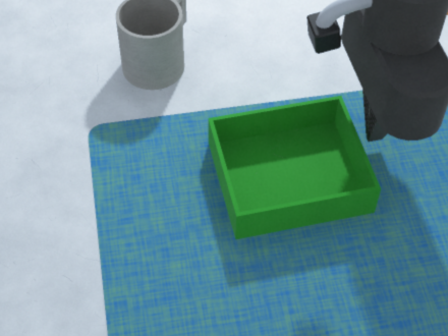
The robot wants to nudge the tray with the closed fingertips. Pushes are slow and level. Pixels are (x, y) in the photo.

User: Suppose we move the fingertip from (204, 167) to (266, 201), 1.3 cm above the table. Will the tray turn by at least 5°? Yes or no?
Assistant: Yes
